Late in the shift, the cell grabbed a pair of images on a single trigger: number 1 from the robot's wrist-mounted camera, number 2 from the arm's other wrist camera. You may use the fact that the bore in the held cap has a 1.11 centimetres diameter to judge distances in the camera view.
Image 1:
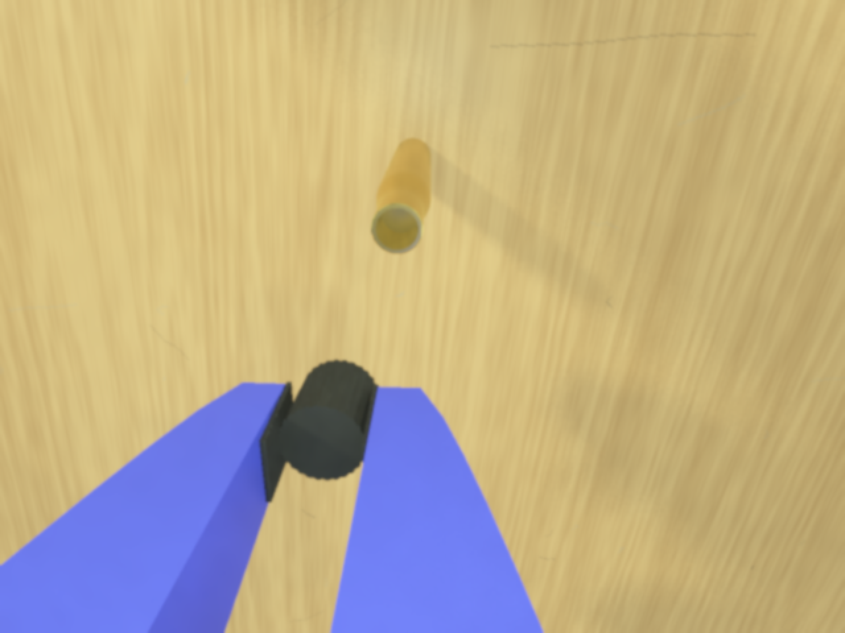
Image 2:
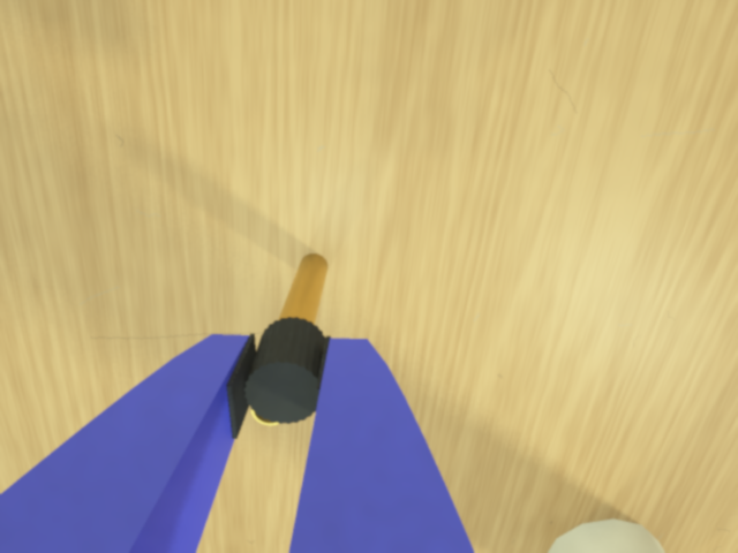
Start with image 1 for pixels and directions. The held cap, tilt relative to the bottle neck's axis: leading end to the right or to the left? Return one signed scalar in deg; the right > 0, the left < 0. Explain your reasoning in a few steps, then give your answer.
Leading end at (340,393)
10 mm back along its center line: (330,422)
If it were straight, that would be at (332,423)
The difference has a component of 2.5 px to the left
At about 5.63 px/mm, that's 2.5 / 5.63 = 0.4 mm
Its back end leans asin(0.4 / 10) = 2° that way, so its leading end points to the right
Answer: 2
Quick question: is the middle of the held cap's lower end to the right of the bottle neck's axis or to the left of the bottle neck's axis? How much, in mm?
2.5 mm left
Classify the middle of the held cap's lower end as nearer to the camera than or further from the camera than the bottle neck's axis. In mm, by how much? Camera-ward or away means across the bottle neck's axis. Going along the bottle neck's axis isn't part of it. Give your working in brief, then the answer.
Image 1: leading end at (340,393), bottle neck at (397,229)
Image 2: leading end at (293,345), bottle neck at (269,411)
Let g be the gap along the axis, d the offset away from image 1's camera, and s the offset to the right in image 1
s ≈ -2.5 mm
In image 1 it looks 33.5 mm out along the axis: 0.26 g + 0.96 d + 0.04 s = 33.5
In image 2 it looks -14.9 mm out along the axis: 0.66 g - 0.75 d + 0.04 s = -14.9
Solving: g = 13.3 mm, d = 31.4 mm
Answer: 31.4 mm further
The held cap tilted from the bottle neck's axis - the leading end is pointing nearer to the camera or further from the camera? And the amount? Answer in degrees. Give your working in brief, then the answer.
If it were straight, the held cap would be seen about 33° from end-on
It's seen about 32° from end-on
Its back end leans 33 - 32 = 1° nearer to the camera, so its leading end points further from the camera
Answer: 1° further
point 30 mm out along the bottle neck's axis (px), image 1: (385,282)
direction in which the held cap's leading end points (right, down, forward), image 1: [0.05, -0.38, 0.92]
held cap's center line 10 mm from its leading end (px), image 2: (288,372)
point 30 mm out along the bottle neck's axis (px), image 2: (240,502)
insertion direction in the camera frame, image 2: [0.01, -0.40, 0.92]
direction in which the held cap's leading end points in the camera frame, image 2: [-0.02, -0.43, 0.90]
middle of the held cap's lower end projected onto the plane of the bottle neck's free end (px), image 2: (302,317)
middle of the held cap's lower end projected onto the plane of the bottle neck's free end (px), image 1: (350,361)
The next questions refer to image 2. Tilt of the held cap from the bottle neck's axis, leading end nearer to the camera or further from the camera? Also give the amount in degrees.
1° nearer
